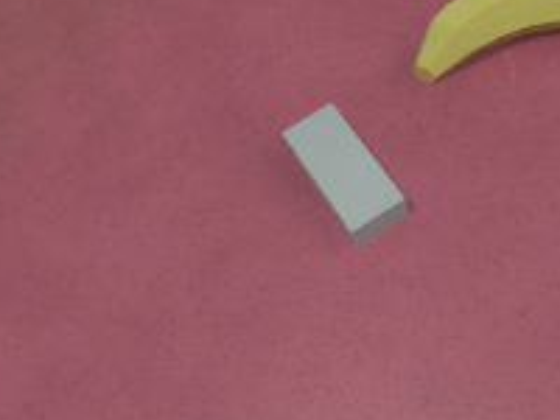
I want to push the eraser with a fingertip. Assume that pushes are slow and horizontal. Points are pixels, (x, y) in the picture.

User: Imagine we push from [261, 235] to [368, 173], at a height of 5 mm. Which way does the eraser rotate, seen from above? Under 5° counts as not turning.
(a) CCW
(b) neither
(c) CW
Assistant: a
